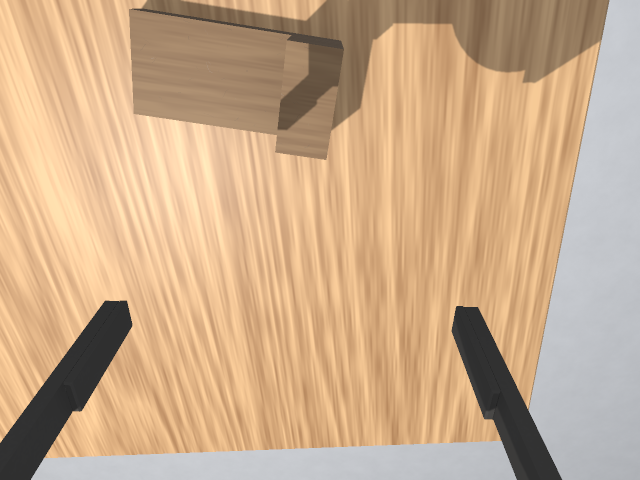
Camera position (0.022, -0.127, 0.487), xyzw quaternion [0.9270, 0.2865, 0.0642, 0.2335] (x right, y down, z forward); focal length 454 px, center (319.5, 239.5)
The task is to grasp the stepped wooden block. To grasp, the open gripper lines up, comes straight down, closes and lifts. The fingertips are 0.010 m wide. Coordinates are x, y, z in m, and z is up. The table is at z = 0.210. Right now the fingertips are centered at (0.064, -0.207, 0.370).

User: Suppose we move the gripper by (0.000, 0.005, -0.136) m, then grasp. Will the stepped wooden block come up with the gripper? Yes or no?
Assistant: No

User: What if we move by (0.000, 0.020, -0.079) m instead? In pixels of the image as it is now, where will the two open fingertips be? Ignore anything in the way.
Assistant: (213, 178) and (440, 182)

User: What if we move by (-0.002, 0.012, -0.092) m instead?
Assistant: (208, 180) and (420, 184)

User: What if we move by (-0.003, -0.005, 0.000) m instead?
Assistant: (114, 318) and (434, 324)

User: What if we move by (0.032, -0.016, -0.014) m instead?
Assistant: (206, 357) and (480, 362)

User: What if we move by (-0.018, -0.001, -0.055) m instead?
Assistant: (138, 215) and (386, 219)

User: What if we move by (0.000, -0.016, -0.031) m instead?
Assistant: (143, 292) and (406, 297)

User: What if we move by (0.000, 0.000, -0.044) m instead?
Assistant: (171, 246) and (426, 251)

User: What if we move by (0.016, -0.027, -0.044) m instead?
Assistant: (178, 310) and (414, 314)
